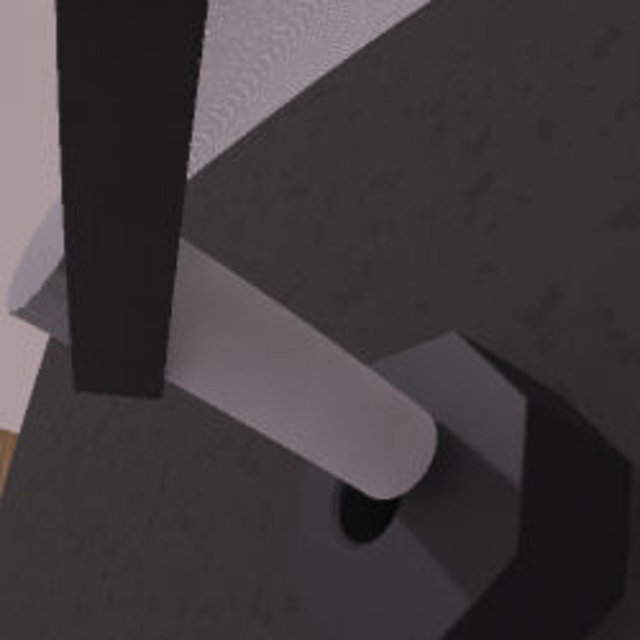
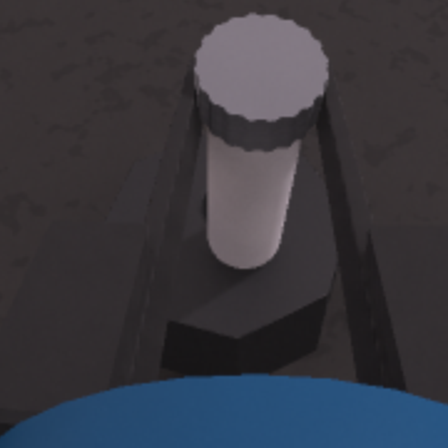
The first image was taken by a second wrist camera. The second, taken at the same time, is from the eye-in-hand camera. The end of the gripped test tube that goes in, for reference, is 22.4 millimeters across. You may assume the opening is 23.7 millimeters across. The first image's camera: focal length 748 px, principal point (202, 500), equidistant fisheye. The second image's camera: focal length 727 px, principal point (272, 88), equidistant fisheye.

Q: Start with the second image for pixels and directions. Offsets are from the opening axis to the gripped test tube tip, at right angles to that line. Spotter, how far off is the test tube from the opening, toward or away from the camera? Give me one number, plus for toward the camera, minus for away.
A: +15.8 mm
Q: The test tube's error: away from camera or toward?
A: Toward the camera.
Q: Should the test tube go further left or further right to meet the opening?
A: left
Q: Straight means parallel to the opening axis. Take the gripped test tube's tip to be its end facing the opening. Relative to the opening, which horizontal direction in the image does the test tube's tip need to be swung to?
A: Right
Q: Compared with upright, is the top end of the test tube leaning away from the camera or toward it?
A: toward
